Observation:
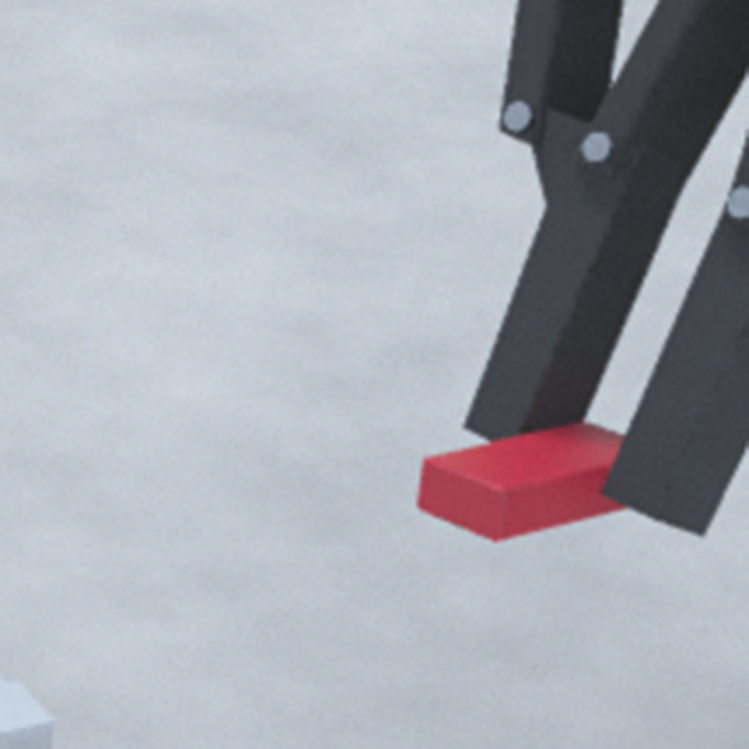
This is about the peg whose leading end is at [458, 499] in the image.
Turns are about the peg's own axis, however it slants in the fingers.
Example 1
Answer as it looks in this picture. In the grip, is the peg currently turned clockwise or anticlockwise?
Anticlockwise
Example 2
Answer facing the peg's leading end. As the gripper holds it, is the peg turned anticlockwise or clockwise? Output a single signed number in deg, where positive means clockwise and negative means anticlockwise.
-4
